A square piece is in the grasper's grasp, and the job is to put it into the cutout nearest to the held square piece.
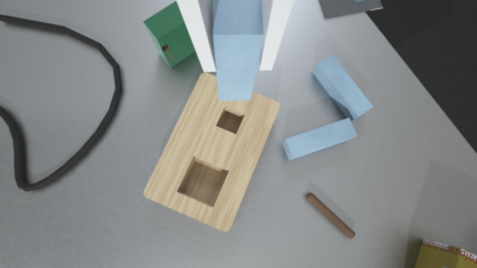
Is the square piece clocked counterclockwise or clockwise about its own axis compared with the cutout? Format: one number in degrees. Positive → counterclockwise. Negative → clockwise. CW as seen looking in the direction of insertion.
25
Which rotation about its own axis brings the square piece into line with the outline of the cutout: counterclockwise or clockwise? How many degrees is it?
25° clockwise
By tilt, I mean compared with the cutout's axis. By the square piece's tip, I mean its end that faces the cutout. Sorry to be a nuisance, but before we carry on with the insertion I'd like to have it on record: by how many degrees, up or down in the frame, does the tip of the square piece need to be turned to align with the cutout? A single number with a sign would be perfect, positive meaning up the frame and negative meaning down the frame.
+3°
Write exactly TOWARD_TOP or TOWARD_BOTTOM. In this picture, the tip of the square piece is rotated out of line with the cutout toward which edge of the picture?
TOWARD_BOTTOM
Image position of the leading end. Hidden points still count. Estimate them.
(234, 86)
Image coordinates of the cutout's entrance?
(230, 120)
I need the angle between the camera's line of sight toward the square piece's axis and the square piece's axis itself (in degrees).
25
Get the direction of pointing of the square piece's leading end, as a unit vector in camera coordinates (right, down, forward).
[-0.05, 0.25, 0.97]
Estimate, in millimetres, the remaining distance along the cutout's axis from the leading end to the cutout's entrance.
Unclear from nearly end-on: probably 61 to 86 mm. A look from the side would help.
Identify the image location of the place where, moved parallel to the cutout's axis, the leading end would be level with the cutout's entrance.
(232, 120)
